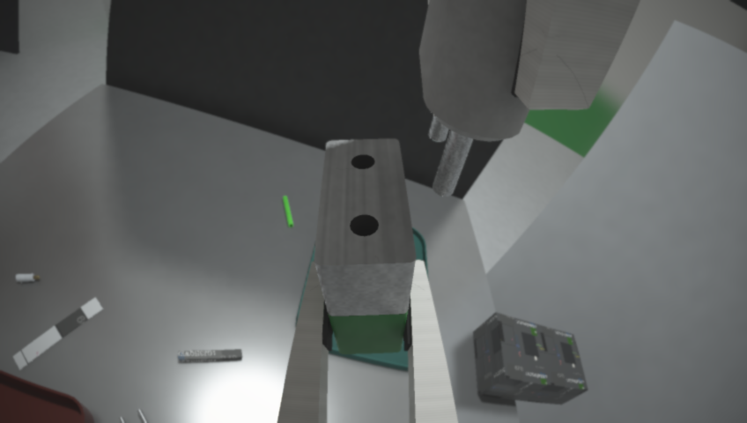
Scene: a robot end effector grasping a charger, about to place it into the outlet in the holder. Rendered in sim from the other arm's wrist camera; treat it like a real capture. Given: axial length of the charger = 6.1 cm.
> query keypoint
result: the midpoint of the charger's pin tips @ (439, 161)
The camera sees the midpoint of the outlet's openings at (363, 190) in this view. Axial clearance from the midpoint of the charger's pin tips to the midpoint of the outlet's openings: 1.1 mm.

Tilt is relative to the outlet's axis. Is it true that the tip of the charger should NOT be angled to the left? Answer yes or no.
yes
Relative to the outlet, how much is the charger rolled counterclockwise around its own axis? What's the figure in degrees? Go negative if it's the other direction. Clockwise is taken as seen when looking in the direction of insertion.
-7
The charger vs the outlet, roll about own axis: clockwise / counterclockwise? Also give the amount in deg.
clockwise, 7°
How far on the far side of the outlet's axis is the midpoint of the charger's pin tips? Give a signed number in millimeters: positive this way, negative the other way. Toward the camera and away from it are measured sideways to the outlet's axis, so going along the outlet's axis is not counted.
+9.8
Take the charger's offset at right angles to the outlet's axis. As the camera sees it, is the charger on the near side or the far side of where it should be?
the far side
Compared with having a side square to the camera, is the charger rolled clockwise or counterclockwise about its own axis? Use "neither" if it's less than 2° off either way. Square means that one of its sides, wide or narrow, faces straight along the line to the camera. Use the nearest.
counterclockwise
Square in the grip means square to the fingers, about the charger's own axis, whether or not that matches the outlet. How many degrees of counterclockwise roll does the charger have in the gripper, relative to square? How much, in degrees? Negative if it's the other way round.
-12
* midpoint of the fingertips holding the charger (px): (488, 42)
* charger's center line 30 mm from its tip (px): (477, 34)
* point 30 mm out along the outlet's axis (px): (358, 49)
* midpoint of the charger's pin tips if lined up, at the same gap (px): (363, 186)
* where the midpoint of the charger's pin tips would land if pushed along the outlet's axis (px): (438, 165)
